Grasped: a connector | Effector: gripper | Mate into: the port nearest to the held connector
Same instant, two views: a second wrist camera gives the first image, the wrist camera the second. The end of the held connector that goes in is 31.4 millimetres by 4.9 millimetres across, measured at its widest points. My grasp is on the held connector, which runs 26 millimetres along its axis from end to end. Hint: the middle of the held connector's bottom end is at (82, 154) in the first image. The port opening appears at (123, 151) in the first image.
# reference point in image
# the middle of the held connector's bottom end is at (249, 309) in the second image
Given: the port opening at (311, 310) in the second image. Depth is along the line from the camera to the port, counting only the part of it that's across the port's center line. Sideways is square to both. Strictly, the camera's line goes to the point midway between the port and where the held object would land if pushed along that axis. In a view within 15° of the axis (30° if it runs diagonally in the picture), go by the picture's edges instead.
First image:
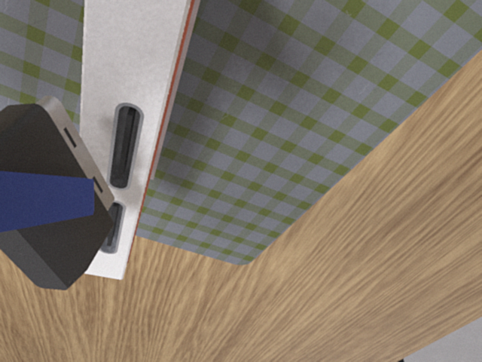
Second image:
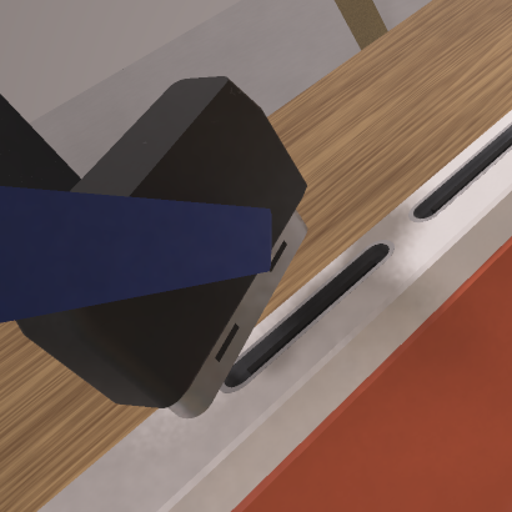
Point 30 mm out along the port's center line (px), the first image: (91, 242)
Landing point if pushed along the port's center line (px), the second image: (296, 362)
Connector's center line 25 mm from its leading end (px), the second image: (133, 172)
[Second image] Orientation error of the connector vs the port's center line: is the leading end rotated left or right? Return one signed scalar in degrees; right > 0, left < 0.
-1.4
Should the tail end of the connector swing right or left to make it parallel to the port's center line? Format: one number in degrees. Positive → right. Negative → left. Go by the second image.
-1.4
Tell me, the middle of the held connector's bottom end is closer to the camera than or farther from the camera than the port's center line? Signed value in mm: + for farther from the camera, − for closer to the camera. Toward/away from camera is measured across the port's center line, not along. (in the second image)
-8.4
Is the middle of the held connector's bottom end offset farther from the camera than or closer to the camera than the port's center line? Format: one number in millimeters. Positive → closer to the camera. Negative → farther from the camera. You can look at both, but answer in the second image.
8.4
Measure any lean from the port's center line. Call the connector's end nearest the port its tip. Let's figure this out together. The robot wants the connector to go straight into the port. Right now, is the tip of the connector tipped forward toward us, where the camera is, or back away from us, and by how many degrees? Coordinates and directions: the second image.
Back away from us, 10.8 degrees.
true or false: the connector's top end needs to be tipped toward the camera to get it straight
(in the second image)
false
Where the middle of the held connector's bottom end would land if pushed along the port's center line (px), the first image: (96, 124)
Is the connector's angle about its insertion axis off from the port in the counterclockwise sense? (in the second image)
Yes.
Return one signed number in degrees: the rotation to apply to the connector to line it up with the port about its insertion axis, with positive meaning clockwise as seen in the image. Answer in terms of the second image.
30.4
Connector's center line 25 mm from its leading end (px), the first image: (14, 236)
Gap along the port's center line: 11.5 mm
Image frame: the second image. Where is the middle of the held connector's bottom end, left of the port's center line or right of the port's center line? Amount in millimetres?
Left, 6.4 mm
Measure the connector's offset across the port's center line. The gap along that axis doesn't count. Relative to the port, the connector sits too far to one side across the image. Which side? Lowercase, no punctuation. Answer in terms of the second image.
left
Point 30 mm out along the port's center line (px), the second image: (190, 159)
